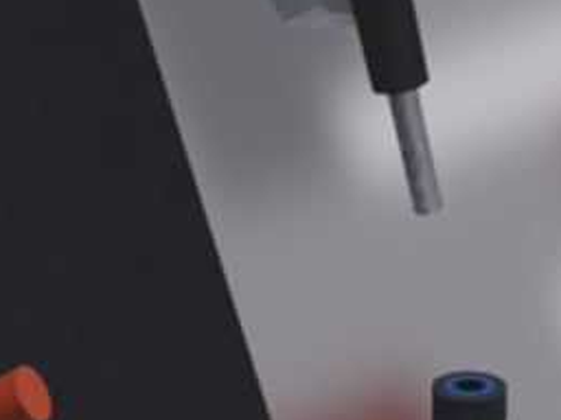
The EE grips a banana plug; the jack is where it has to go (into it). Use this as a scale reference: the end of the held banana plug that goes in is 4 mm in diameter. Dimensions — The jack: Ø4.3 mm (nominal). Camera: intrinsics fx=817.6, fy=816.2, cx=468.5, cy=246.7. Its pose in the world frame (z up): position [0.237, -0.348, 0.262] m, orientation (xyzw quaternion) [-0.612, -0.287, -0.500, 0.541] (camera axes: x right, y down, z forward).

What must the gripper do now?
Tilt the banana plug's tail end 11° right and 15° to the far side, pivoting on its tip. Shift the banana plug 0.57 cm right and 0.62 cm to the near side. Then push it straight in.
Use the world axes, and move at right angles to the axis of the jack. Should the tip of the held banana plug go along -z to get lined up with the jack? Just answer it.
no
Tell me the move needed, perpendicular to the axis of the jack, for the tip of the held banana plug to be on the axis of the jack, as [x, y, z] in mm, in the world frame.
[1.6, -7.1, 4.3]
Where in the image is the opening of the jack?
[469, 385]
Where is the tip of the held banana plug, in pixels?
[429, 211]
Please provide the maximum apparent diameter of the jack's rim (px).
32 px
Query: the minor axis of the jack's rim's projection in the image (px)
13 px
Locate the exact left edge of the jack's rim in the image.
[453, 385]
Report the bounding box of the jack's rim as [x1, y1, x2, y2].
[453, 379, 485, 392]
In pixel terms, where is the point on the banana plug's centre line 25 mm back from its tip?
[388, 28]
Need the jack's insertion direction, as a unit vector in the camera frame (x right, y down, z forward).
[-0.02, 0.97, 0.24]
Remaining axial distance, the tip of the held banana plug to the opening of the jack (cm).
2.26 cm
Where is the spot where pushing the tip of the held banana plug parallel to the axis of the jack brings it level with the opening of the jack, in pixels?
[428, 367]
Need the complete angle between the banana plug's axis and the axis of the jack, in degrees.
19°
